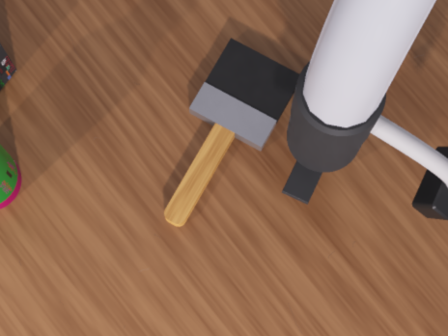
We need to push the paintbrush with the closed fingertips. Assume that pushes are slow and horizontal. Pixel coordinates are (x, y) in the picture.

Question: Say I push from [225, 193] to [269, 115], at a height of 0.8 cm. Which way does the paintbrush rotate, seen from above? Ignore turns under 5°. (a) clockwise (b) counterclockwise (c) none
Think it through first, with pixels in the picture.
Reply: In the picture, it goes mostly up.
The center of mass is at [231, 119].
The push's line passes right of the center of mass.
Pushing up, right of the center of mass, turns it counterclockwise.
Answer: b
